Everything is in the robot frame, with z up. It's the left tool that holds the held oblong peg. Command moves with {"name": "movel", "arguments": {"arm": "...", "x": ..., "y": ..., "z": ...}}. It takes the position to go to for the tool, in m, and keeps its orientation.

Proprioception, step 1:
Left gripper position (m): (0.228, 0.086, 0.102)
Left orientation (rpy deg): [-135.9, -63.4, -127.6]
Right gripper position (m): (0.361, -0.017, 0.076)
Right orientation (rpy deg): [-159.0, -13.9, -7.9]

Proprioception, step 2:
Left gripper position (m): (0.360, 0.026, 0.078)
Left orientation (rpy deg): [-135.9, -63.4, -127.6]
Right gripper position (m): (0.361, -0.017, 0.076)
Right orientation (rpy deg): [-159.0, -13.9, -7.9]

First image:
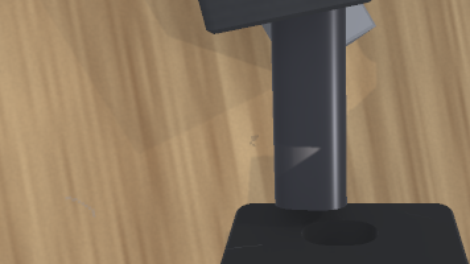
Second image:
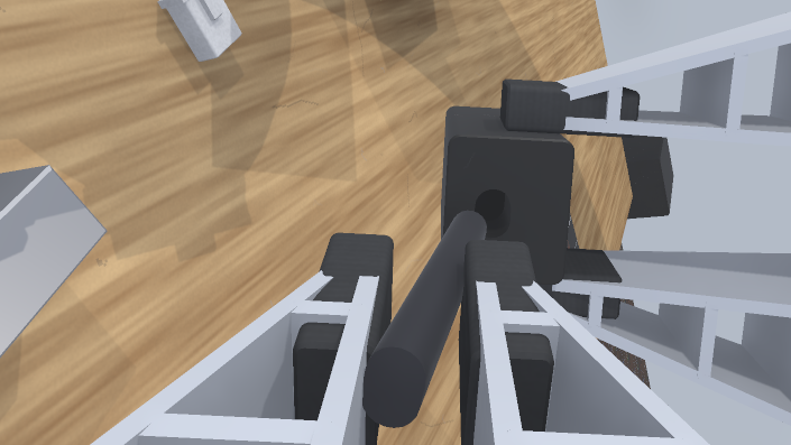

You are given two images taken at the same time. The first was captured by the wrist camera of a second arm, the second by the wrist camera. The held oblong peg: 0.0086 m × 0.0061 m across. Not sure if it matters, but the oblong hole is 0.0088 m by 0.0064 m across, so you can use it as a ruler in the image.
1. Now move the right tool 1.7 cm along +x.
{"name": "movel", "arguments": {"arm": "right", "x": 0.378, "y": -0.017, "z": 0.076}}

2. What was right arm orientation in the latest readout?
[-159.0, -13.9, -7.9]
